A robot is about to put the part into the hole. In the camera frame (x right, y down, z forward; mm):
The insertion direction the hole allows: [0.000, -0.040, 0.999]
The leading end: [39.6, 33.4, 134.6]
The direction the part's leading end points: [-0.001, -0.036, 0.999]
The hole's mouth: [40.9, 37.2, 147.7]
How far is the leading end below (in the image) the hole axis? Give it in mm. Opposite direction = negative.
-4
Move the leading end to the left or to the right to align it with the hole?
right
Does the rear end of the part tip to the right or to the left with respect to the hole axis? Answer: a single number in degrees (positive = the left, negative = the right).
0
